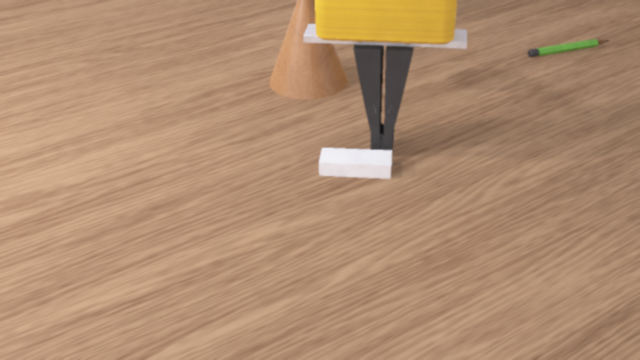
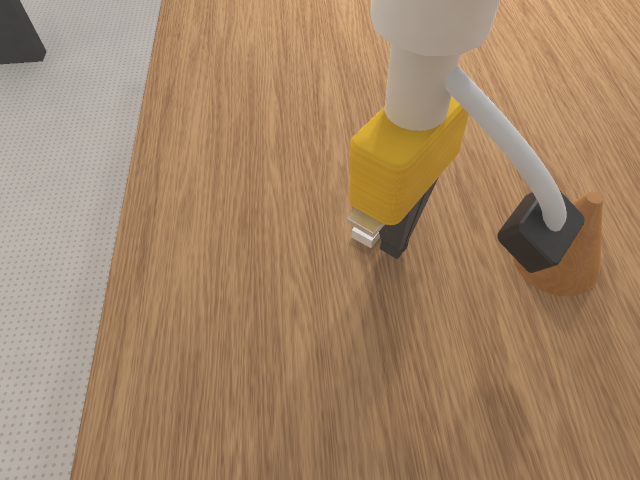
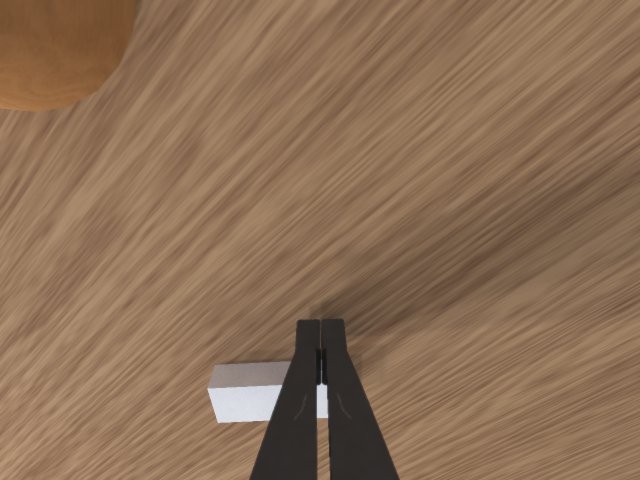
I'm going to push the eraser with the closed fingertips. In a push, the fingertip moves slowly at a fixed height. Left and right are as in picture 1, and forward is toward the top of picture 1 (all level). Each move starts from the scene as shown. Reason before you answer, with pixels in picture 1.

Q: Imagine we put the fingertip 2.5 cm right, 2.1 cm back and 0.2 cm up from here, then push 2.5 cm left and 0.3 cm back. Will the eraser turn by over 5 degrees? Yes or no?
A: Center of mass: (355, 163)
Path: (416, 155) to (385, 158)
The line of the push goes through the center of mass.
That leaves almost no lever to turn it.
Answer: No

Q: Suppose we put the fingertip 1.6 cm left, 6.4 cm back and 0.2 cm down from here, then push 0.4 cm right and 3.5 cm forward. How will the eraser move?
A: Center of mass: (355, 163)
Path: (366, 190) to (369, 165)
Looking along the push, its line passes 1.1 cm right of the center of mass.
Pushing on the right turns it counterclockwise.
Answer: It slides, and turns counterclockwise by about 30° (seen from above).

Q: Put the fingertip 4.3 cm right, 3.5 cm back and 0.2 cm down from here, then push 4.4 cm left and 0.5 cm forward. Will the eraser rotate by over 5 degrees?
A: Center of mass: (355, 163)
Path: (441, 168) to (383, 165)
The line of the push goes through the center of mass.
That leaves almost no lever to turn it.
Answer: No

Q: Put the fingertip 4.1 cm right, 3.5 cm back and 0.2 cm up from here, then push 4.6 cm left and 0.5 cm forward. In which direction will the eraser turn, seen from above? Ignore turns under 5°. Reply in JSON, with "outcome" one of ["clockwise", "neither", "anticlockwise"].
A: Center of mass: (355, 163)
Path: (439, 164) to (379, 162)
The line of the push goes through the center of mass.
That leaves almost no lever to turn it.
Answer: {"outcome": "neither"}

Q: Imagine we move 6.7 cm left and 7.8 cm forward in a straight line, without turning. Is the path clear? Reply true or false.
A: Path of the gripper's tip: (382, 144) to (302, 102)
Height above the table: 0.6 cm to 0.6 cm
Nothing is in the way.
Answer: true

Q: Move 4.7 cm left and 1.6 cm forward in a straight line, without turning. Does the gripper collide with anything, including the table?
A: Path of the gripper's tip: (382, 144) to (324, 135)
Height above the table: 0.6 cm to 0.6 cm
Nothing is in the way.
Answer: No

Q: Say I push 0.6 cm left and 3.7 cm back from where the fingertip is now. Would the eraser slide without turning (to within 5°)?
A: Center of mass: (355, 163)
Path: (382, 144) to (378, 169)
Looking along the push, its line passes 1.8 cm left of the center of mass.
Pushing on the left turns it clockwise.
Answer: No

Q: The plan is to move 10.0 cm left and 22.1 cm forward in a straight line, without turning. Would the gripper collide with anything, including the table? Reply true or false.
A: Path of the gripper's tip: (382, 144) to (273, 40)
Height above the table: 0.6 cm to 0.6 cm
After 9.8 cm, a finger hits the cone at (323, 90).
Answer: true
